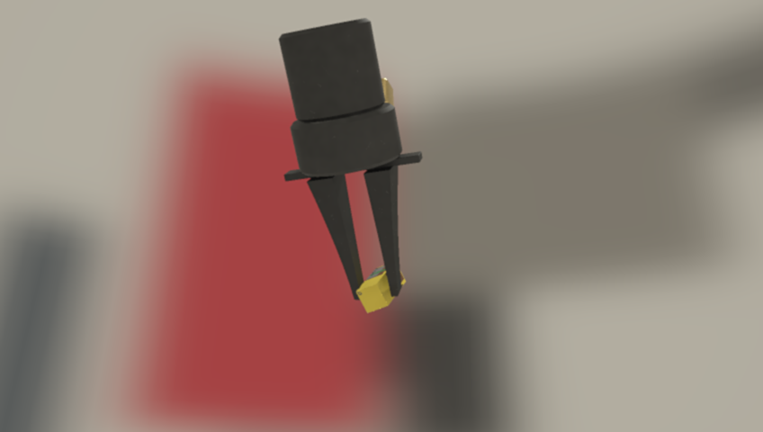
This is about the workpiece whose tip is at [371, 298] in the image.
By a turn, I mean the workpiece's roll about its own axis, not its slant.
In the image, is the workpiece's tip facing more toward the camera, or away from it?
toward

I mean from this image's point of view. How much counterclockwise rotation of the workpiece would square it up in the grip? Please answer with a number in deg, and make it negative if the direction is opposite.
-18
